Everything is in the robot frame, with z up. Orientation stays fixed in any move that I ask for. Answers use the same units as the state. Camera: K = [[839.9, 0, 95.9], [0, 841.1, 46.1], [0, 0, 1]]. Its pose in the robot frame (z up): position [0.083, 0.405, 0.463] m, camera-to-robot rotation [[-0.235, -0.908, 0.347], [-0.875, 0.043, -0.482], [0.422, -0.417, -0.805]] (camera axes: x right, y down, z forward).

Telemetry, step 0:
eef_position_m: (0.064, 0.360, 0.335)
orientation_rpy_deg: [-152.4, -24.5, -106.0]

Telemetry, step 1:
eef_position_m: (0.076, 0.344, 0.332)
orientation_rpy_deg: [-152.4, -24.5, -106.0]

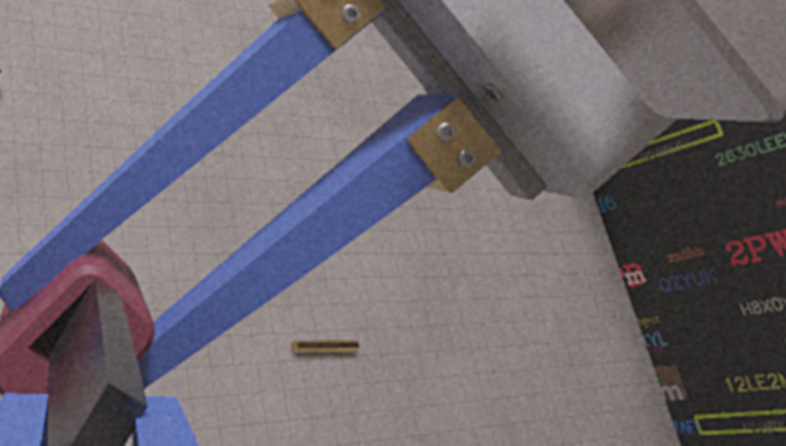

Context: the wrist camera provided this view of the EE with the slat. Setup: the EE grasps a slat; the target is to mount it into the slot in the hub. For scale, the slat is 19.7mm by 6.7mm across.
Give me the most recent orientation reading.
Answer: [-152.4, -24.5, -106.0]
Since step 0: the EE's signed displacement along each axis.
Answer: (0.012, -0.016, -0.003)
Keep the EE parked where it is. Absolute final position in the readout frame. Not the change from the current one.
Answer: (0.076, 0.344, 0.332)
